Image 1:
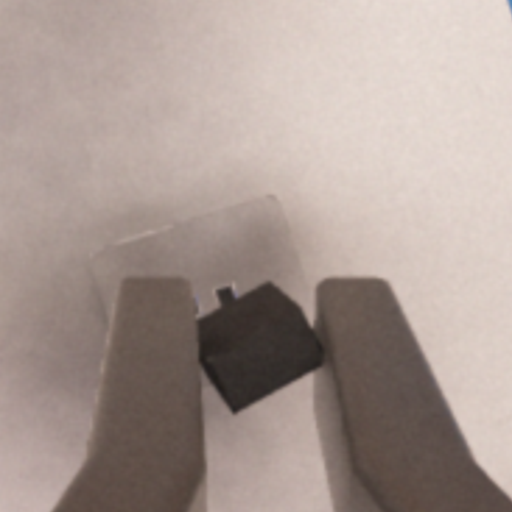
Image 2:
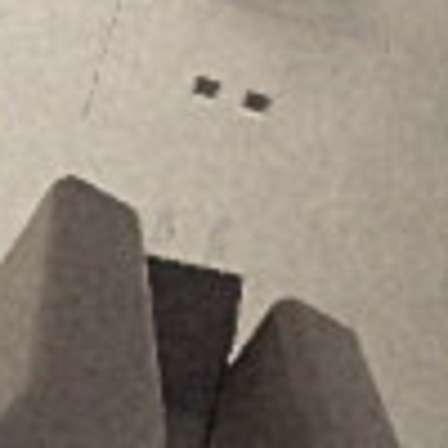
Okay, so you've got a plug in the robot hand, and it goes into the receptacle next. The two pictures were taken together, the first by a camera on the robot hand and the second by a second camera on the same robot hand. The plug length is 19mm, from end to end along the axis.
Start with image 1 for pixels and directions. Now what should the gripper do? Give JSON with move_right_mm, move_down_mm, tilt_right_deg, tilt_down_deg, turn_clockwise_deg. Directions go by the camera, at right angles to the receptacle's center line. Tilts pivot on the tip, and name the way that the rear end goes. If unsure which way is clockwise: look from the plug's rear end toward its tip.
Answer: {"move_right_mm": -0.6, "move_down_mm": 1.3, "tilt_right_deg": -5, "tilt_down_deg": 2, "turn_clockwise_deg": 10}
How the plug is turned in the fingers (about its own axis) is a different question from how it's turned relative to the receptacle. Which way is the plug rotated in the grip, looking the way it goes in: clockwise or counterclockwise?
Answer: counterclockwise
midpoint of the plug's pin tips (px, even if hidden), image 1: (224, 313)
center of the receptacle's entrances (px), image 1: (207, 302)
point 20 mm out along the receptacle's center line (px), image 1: (225, 352)
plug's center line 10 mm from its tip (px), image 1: (245, 336)
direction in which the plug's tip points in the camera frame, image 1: [-0.04, 0.08, 1.00]
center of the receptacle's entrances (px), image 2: (231, 97)
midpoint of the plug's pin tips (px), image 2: (196, 217)
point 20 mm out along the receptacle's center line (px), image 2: (203, 298)
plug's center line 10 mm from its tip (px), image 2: (166, 322)
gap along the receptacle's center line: 12 mm
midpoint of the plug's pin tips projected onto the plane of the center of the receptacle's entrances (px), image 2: (213, 105)
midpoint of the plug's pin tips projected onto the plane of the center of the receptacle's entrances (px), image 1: (214, 287)
